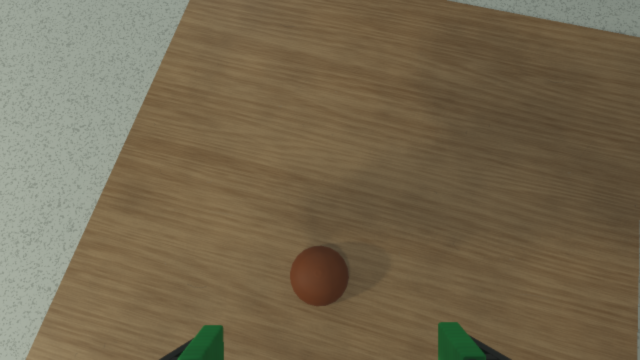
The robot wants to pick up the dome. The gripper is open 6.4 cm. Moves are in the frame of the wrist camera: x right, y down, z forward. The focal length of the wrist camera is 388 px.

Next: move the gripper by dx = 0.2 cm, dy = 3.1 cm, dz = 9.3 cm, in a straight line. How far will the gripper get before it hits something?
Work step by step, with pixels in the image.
Path of the gripper's tip: (330, 347) to (330, 329)
Height above the table: 9.3 cm to -0.5 cm
After 9.1 cm, a finger hits the table at (267, 343).
Answer: About 9.1 cm
